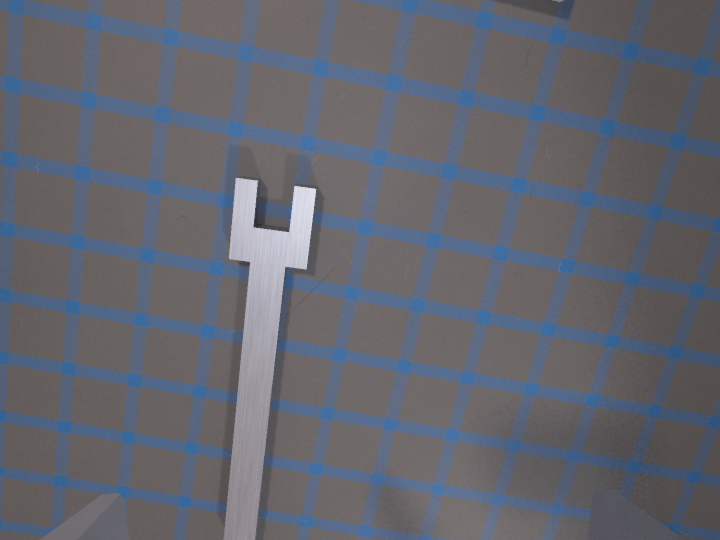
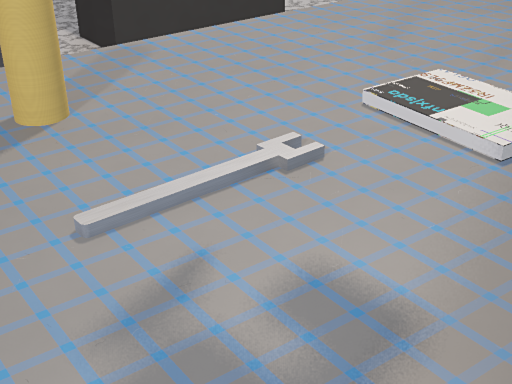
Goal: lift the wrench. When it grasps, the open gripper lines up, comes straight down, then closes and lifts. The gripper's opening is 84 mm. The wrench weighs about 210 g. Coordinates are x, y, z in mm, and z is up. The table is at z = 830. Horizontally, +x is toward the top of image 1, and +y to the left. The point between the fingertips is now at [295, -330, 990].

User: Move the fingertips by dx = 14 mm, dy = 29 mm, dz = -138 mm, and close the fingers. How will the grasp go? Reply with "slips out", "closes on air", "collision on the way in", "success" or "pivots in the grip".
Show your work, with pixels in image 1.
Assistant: Open fingertips: [180, 260] and [389, 258]
Their height above the table: 22 mm
Way in: clear.
Between the pads: nothing. They close 13 mm short of it.
Answer: closes on air
